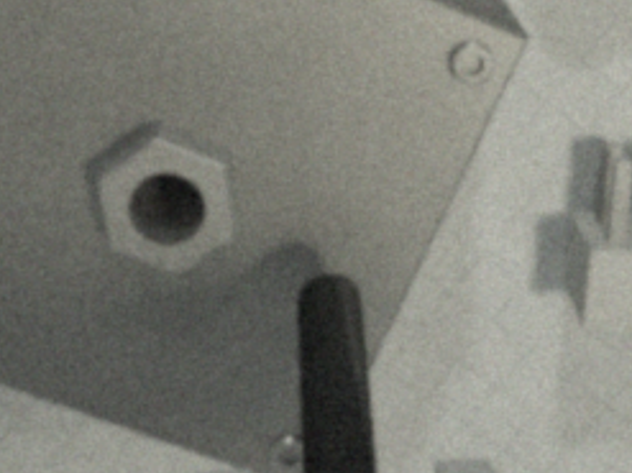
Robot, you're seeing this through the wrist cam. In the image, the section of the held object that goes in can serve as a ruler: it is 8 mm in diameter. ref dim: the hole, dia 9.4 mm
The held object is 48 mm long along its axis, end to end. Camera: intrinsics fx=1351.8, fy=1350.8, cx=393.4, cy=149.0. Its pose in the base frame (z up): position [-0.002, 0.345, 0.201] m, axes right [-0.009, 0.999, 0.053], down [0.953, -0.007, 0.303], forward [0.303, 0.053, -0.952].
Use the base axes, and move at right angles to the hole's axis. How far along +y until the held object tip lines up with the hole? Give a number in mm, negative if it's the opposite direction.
-20
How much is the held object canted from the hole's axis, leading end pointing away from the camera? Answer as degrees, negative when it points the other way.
-12
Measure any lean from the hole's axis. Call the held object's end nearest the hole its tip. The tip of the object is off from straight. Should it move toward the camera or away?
away
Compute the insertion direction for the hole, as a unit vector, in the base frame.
[0.00, 0.00, -1.00]
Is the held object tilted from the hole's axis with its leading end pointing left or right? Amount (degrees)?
left, 3 degrees
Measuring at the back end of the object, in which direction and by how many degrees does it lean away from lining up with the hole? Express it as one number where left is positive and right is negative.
-3°
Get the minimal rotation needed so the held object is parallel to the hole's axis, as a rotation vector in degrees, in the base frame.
[2, -13, 0]
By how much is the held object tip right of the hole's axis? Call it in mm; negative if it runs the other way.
+21
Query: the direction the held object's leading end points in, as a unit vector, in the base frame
[-0.22, -0.03, -0.98]
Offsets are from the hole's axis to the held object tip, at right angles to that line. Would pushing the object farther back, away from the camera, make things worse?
Yes
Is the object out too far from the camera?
Yes
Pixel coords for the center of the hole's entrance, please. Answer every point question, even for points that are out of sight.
(167, 209)
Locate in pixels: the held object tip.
(329, 297)
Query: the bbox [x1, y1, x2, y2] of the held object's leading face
[297, 271, 360, 322]
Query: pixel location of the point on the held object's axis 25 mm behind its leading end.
(337, 438)
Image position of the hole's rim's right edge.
(205, 214)
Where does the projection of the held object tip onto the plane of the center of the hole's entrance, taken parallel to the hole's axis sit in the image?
(328, 285)
